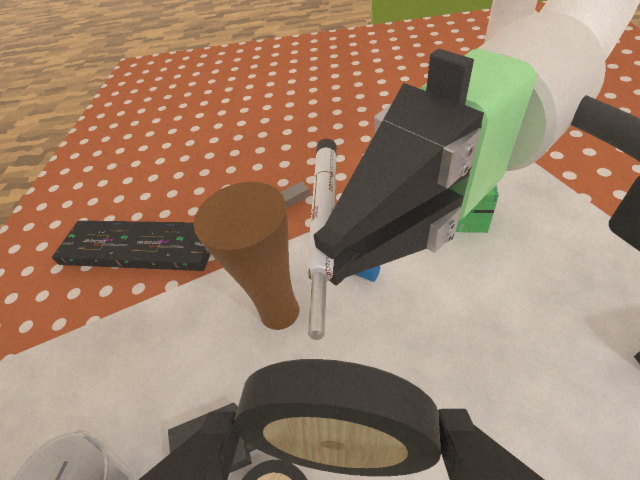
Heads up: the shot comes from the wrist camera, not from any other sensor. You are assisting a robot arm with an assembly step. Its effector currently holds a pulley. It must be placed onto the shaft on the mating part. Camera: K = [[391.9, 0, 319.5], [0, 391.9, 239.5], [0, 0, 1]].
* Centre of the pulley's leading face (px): [338, 404]
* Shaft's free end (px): [316, 337]
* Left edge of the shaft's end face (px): [310, 336]
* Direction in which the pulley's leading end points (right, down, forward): [0.14, -0.72, 0.68]
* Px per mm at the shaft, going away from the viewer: 1.5
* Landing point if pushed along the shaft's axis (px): [339, 329]
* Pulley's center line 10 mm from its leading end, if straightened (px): [338, 445]
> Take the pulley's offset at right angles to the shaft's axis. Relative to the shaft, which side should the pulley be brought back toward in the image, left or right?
Left
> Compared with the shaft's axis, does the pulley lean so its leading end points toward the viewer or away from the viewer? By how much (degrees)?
Away, 2°
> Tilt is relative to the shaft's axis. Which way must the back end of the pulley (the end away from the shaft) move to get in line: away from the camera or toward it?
Away from the camera
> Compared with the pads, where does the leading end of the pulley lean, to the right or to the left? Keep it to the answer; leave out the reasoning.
Right
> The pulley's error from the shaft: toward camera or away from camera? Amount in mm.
Toward camera, 5 mm.
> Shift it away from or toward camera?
Away
